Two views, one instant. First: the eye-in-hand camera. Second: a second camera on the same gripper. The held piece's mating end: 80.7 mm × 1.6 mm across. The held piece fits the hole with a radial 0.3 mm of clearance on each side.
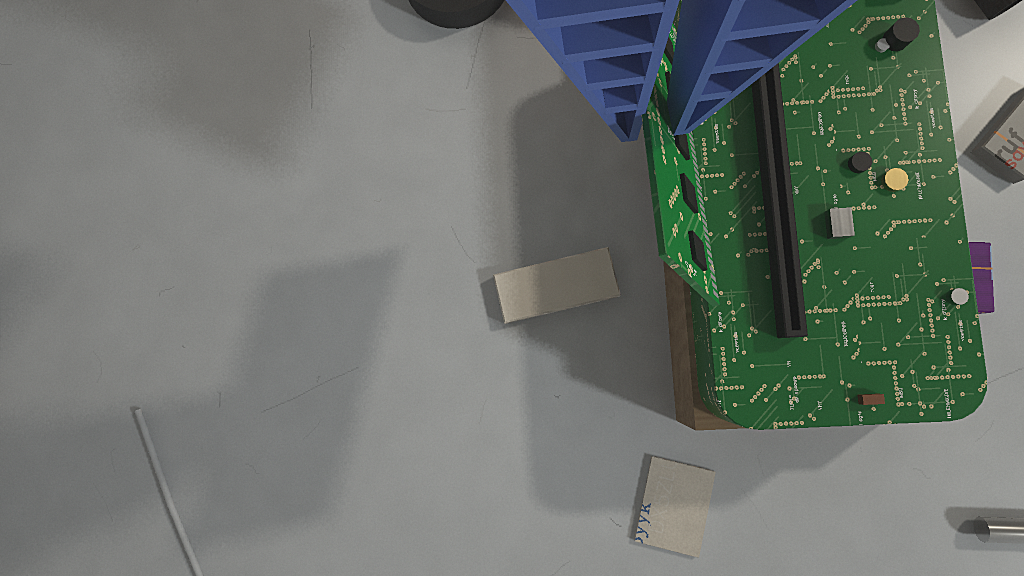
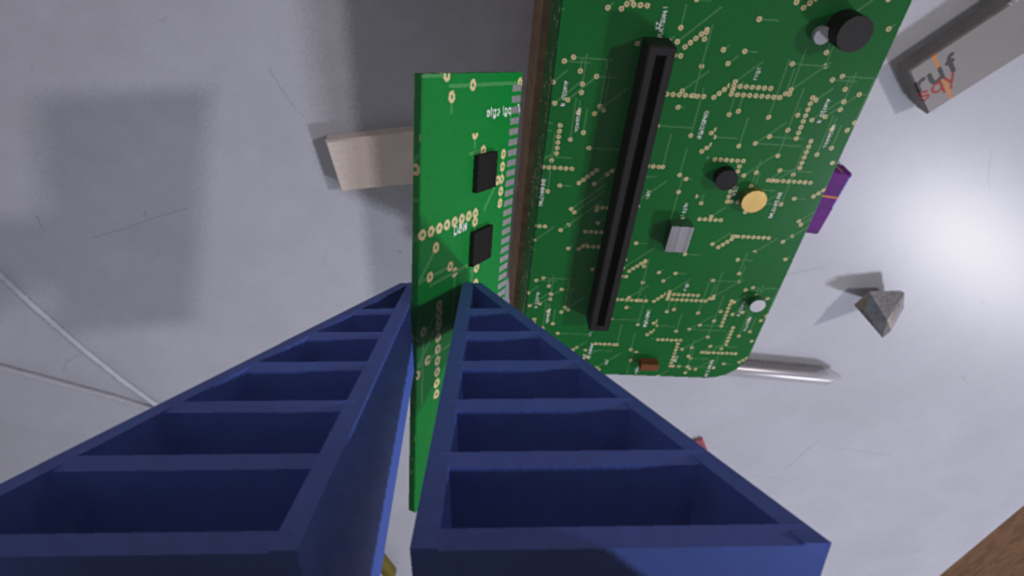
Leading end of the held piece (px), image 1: (692, 154)
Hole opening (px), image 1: (781, 192)
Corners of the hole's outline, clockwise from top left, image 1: (764, 65), (772, 65), (800, 325), (791, 325)
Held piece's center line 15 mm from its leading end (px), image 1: (671, 123)
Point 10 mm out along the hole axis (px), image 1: (794, 183)
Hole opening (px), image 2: (625, 213)
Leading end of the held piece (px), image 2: (504, 270)
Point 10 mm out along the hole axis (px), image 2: (632, 234)
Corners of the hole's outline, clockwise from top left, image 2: (655, 61), (665, 62), (604, 324), (596, 323)
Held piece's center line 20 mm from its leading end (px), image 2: (454, 301)
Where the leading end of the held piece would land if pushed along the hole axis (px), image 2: (502, 195)
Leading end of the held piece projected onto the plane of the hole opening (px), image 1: (668, 189)

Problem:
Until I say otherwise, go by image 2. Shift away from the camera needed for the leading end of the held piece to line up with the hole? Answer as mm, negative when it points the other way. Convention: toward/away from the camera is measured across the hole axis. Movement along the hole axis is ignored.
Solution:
12.3

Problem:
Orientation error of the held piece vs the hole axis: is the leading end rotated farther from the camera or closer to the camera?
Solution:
Farther

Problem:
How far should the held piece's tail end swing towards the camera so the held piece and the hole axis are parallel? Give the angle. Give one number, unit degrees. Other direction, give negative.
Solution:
-23.9

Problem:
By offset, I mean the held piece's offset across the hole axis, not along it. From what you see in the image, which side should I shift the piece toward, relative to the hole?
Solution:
The right

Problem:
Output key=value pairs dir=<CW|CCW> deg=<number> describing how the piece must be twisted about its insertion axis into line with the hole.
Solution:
dir=CW deg=3.5

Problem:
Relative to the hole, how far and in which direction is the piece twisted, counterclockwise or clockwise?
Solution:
It's twisted 3.5° counterclockwise.

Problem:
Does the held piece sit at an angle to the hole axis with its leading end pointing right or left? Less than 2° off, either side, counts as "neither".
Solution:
Right

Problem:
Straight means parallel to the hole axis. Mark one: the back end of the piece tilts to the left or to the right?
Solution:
left
